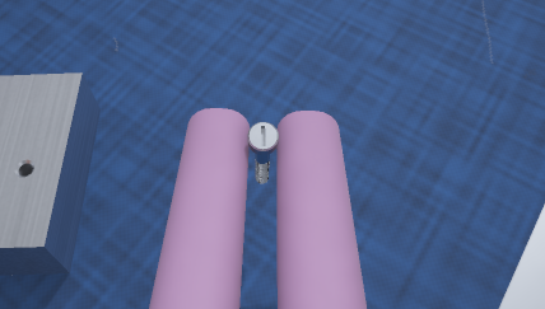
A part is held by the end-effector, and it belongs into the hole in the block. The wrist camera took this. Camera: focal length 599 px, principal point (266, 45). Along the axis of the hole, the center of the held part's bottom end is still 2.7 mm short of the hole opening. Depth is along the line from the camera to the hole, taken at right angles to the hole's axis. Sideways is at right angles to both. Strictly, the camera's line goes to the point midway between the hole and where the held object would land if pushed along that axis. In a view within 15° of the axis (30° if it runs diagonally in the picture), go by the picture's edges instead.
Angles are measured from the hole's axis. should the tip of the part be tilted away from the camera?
no
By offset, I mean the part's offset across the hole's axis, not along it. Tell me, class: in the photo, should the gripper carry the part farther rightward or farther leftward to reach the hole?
It should carry it farther leftward.
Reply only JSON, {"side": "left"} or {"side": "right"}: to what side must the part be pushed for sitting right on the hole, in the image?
{"side": "left"}
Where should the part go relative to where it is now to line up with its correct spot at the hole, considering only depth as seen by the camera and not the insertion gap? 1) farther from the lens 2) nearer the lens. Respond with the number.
1
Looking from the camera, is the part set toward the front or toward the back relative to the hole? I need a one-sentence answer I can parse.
It is set toward the front.
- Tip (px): (262, 177)
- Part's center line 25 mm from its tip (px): (263, 137)
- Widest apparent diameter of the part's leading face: 14 px
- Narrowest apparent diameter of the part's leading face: 13 px
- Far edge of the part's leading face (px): (258, 171)
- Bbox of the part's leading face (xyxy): [255, 171, 268, 184]
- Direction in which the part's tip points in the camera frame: [-0.01, 0.49, 0.87]
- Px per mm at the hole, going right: 4.7
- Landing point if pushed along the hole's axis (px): (262, 182)
